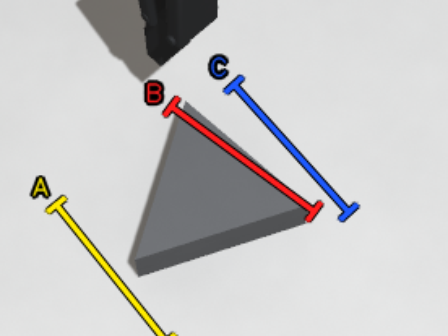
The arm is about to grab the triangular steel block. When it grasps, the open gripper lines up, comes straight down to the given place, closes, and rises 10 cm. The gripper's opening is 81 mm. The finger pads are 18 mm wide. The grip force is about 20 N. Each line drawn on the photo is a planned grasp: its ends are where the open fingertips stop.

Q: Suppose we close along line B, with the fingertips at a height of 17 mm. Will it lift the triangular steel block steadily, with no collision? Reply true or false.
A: true
